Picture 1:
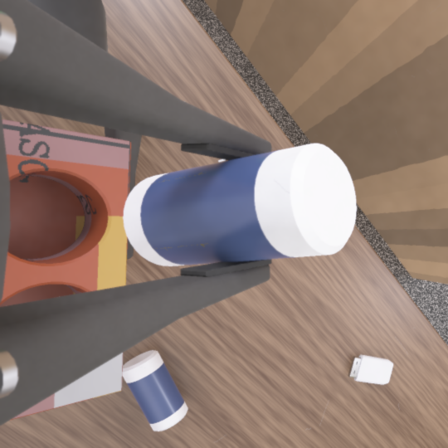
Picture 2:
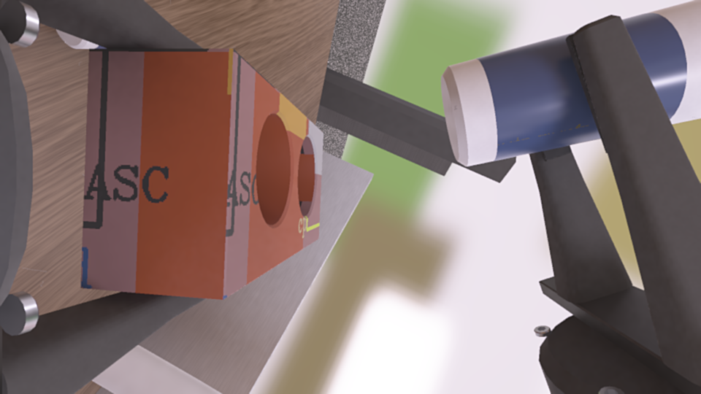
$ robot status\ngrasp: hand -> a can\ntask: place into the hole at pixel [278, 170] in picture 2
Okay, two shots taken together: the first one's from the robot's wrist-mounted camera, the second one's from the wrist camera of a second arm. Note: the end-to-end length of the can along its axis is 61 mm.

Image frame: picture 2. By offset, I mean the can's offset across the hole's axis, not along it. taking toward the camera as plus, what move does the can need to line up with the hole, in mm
+2.8 mm
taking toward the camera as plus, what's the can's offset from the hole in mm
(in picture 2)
-2.8 mm
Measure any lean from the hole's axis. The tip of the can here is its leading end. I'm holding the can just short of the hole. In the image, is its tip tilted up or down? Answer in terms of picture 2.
Down
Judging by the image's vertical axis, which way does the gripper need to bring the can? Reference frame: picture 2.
Down
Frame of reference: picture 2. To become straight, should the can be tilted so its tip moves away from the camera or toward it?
It should be tilted so its tip moves toward the camera.
